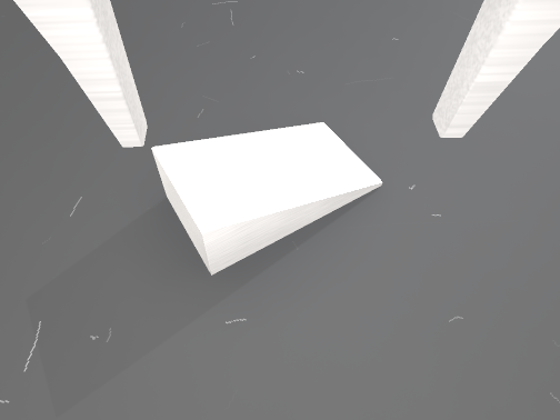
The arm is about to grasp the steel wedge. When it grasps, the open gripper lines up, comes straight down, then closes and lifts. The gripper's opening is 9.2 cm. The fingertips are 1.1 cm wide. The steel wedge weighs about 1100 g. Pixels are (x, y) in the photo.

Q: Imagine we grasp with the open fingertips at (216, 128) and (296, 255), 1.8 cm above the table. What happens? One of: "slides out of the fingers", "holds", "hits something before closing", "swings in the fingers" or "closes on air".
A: holds
